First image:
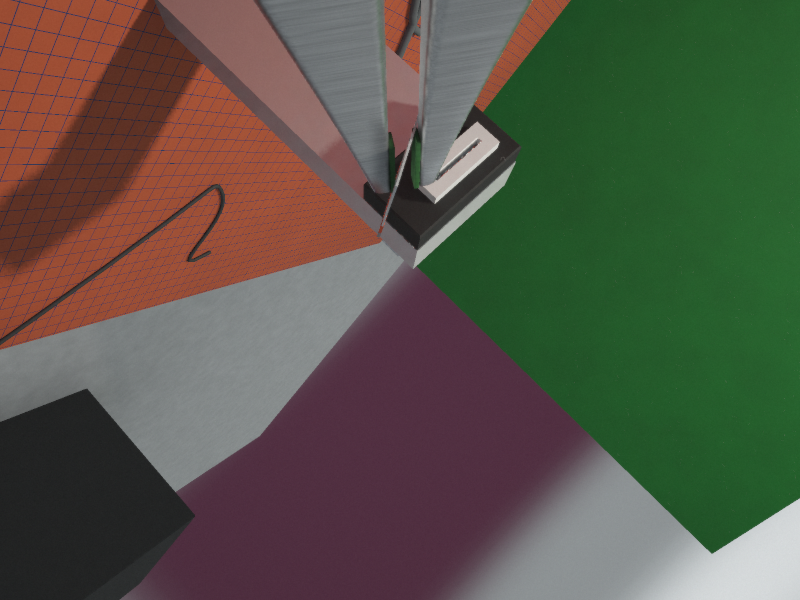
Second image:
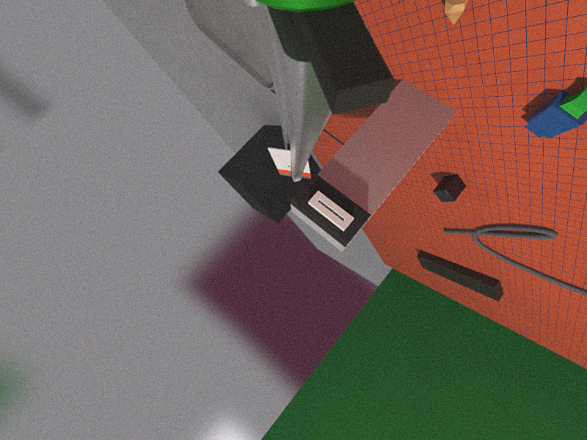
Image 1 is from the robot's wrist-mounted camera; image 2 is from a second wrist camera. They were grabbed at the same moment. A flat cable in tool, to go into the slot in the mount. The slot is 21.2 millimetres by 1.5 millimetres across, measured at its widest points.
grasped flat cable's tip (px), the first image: (388, 206)
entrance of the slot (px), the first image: (457, 159)
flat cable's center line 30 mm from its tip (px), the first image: (403, 163)
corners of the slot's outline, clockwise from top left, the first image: (432, 177), (477, 138), (481, 141), (435, 180)
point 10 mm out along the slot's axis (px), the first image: (462, 142)
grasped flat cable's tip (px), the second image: (295, 176)
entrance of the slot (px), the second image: (331, 209)
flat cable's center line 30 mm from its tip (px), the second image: (289, 157)
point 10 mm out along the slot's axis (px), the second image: (332, 204)
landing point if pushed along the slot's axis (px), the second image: (296, 181)
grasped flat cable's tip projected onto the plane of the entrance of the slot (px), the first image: (387, 217)
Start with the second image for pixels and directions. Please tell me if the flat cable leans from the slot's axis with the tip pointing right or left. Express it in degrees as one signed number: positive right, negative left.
4
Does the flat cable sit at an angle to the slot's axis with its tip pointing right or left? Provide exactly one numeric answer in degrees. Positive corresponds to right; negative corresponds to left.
4
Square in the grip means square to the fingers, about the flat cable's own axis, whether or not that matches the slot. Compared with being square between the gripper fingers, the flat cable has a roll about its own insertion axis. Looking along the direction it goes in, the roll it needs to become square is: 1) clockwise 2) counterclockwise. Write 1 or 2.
2
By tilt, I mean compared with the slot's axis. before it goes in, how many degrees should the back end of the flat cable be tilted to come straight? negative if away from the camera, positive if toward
-5°
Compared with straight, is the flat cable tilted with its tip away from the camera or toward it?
It's tilted with its tip away from the camera.
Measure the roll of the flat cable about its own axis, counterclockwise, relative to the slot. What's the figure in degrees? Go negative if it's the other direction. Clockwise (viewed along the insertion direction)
30
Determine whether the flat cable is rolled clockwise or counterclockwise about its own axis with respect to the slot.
counterclockwise
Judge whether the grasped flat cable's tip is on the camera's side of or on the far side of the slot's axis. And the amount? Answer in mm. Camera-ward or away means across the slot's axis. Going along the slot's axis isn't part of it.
far side, 19.4 mm
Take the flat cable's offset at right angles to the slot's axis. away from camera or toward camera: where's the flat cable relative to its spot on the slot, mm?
away from camera, 19.4 mm
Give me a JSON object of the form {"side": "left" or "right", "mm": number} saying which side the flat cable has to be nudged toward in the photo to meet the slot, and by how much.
{"side": "right", "mm": 24.1}
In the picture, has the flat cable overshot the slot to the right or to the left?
It has overshot to the left.
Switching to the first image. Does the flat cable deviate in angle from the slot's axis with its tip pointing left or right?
left
